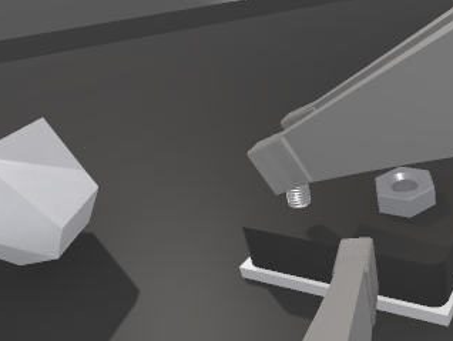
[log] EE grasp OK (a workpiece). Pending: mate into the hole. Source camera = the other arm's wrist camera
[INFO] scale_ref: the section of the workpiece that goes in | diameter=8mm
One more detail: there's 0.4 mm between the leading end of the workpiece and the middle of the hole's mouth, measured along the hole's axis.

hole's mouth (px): [404, 182]
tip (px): [299, 202]
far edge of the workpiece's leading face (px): [299, 196]
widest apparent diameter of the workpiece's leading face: 22 px
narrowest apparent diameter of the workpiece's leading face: 12 px
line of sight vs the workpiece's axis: 55.5°
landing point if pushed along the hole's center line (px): [299, 203]
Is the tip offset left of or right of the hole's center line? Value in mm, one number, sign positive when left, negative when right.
+37.7
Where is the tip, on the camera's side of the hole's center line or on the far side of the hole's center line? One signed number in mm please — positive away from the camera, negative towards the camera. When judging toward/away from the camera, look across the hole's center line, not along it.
-3.0
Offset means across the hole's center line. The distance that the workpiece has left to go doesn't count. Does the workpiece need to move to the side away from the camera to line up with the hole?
Yes
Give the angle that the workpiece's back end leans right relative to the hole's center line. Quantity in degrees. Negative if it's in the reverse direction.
+2.9
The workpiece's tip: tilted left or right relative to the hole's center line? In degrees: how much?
2.9° left
